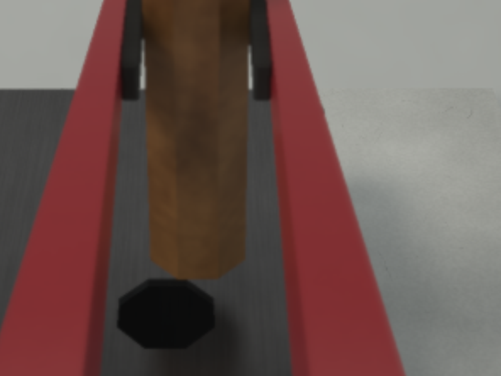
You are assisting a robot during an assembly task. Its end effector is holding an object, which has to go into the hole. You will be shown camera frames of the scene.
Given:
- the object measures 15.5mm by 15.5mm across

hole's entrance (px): (166, 312)
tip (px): (197, 249)
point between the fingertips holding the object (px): (196, 3)
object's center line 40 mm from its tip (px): (196, 44)
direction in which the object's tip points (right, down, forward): [0.01, 0.87, 0.49]
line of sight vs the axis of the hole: 46 deg
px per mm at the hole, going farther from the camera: 4.3
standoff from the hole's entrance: 8.9 mm
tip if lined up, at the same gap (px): (165, 272)
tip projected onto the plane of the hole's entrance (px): (197, 289)
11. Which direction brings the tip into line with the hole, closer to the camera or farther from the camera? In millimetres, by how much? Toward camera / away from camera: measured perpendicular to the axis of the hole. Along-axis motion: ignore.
closer, 5.4 mm
